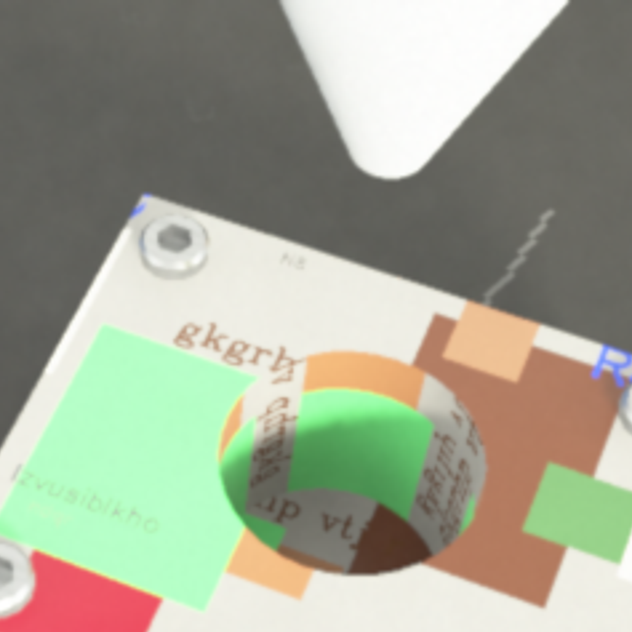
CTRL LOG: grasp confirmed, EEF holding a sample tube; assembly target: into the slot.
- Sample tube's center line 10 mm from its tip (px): (406, 38)
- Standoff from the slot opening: 32.9 mm
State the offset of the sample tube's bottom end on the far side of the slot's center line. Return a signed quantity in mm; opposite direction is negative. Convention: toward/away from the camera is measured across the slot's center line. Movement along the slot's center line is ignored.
5.2
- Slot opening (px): (351, 459)
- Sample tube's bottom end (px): (389, 148)
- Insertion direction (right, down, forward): [0.02, 0.45, 0.89]
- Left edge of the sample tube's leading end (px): (350, 143)
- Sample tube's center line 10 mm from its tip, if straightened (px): (408, 43)
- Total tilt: 3°
